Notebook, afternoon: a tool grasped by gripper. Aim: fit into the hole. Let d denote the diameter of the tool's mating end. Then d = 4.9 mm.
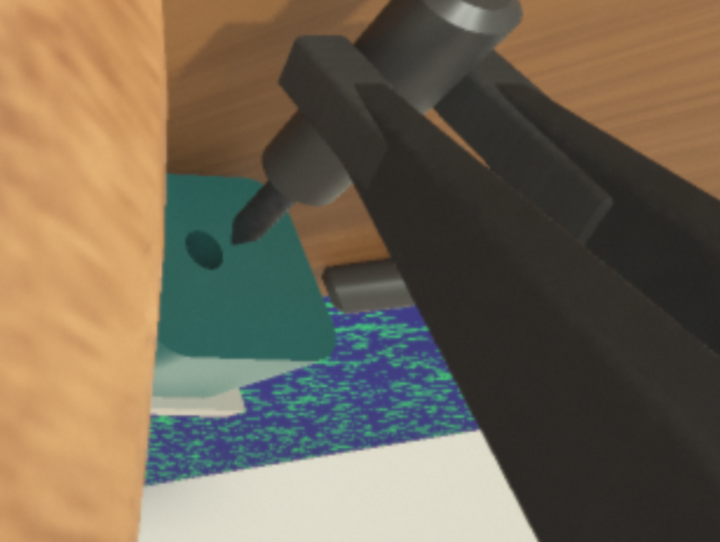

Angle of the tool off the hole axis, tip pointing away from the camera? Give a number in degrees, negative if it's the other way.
7
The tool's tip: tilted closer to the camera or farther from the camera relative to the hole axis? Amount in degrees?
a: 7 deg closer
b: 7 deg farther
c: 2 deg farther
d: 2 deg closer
b
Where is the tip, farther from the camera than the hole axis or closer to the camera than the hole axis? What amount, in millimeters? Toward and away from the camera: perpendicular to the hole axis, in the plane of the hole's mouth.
closer, 2.2 mm
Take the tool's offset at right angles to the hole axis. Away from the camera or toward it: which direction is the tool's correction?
Away from the camera.
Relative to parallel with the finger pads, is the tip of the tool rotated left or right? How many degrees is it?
right, 3 deg
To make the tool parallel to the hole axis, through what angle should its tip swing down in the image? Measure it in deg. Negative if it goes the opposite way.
-8
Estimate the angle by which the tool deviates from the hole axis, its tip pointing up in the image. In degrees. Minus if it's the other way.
-8
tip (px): (232, 243)
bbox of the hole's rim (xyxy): [185, 230, 223, 269]
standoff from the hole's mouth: 10.8 mm
